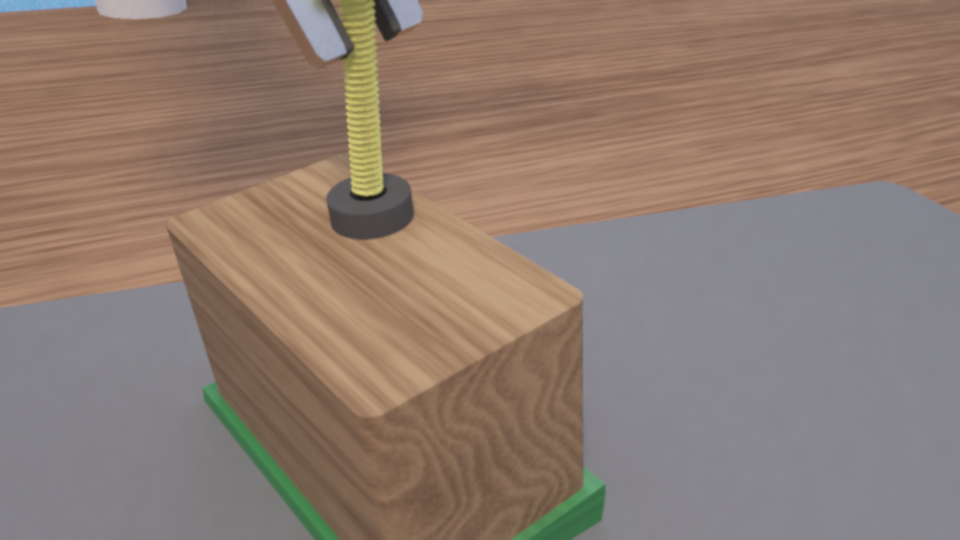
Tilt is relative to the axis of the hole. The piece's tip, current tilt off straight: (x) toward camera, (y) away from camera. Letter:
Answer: x
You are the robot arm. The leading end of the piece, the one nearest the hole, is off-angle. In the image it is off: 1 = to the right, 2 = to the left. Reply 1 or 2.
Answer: 2
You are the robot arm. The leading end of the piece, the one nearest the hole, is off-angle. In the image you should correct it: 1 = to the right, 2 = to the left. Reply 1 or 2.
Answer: 1
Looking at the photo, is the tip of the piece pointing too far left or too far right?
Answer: It's pointing too far left.
